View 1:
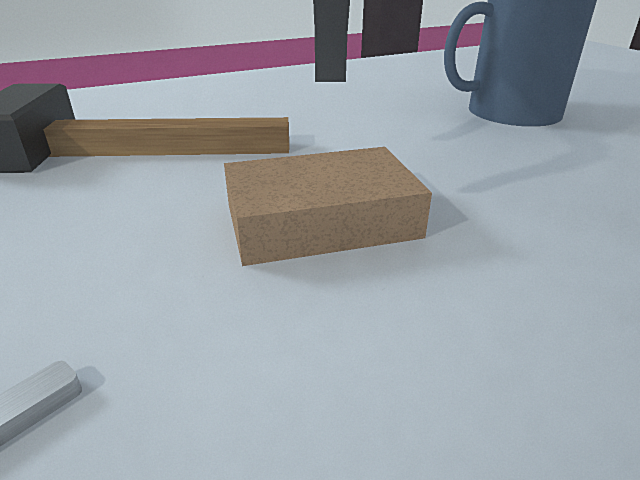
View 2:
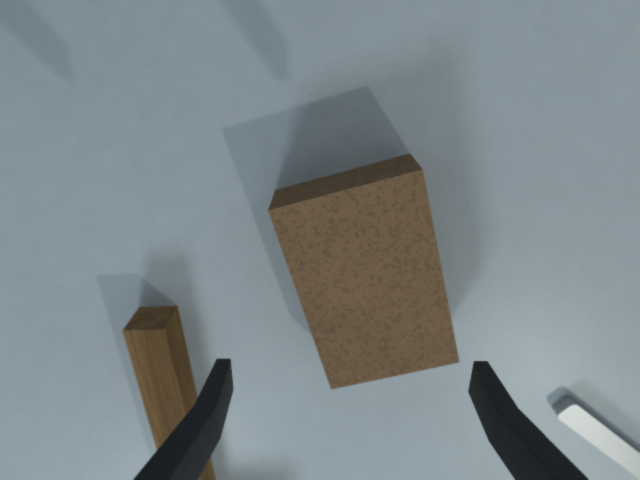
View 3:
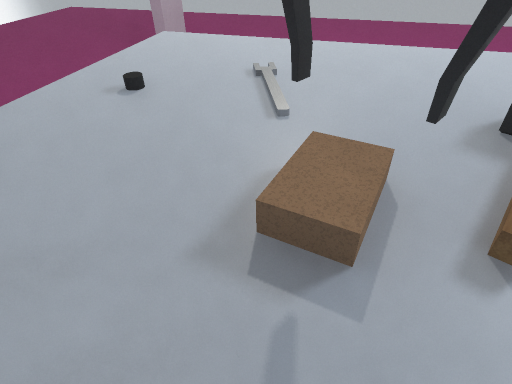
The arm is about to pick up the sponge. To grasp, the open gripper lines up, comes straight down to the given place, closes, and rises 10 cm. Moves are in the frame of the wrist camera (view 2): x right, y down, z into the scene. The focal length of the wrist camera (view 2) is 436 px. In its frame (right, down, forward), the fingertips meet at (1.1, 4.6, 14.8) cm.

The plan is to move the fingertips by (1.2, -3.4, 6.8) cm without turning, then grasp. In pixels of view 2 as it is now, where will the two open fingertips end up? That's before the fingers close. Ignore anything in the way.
(284, 263) and (448, 264)

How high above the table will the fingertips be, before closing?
1.5 cm

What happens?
It's held firmly, and lifts cleanly.

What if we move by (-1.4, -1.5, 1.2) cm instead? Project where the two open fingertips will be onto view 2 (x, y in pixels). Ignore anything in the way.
(200, 323) and (420, 325)

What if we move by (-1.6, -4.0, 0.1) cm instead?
(184, 256) and (421, 258)

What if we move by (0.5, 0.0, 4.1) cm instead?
(262, 345) and (448, 347)
